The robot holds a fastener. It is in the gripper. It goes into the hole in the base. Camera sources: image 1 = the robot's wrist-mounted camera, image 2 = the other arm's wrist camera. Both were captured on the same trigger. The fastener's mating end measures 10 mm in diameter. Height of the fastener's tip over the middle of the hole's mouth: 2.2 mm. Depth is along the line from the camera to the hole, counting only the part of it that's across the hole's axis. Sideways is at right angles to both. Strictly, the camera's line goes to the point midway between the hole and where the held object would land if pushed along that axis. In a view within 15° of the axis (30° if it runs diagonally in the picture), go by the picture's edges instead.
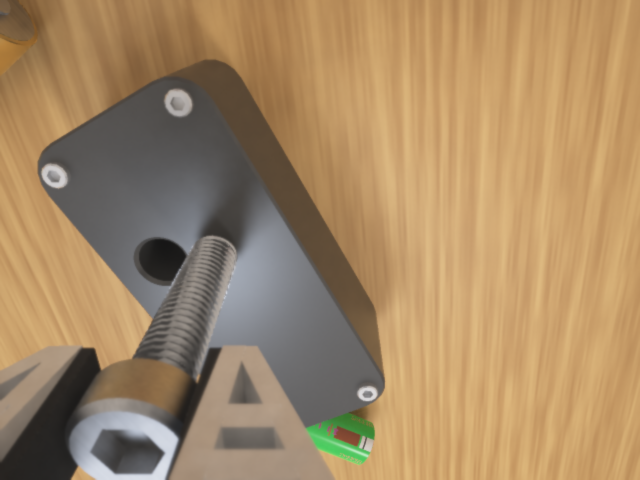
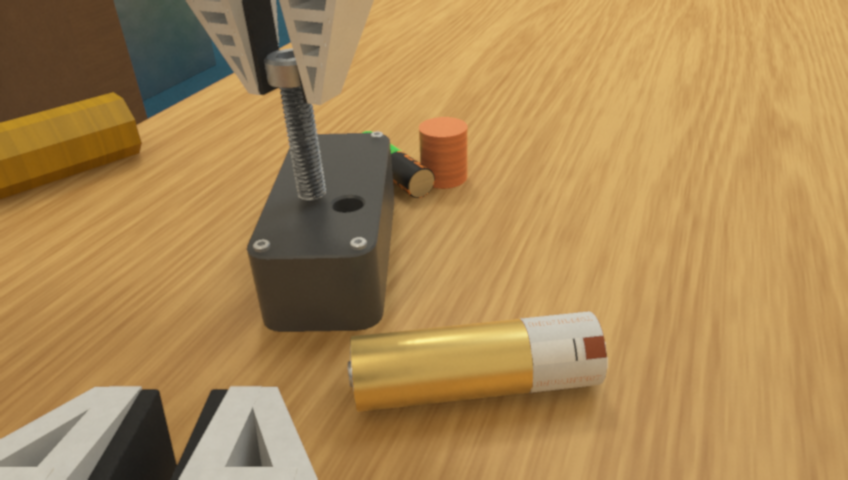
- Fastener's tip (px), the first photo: (214, 255)
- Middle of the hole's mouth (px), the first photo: (162, 262)
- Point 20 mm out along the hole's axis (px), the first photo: (125, 316)
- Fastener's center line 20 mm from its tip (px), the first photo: (190, 310)
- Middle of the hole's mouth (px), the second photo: (347, 203)
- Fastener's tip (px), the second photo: (312, 194)
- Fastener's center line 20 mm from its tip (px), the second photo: (303, 141)
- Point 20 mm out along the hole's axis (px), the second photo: (341, 150)
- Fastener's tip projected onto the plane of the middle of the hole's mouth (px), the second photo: (313, 199)
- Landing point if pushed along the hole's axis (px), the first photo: (217, 250)
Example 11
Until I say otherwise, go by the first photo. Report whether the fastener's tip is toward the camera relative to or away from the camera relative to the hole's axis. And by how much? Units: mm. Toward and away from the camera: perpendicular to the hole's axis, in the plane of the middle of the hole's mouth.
9 mm toward
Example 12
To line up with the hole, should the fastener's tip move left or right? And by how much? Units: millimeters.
9 mm left
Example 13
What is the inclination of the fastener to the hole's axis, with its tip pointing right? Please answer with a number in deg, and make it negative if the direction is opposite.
-1
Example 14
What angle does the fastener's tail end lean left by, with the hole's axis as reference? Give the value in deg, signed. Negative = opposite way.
-1
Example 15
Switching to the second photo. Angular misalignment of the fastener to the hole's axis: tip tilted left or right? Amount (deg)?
1 deg right
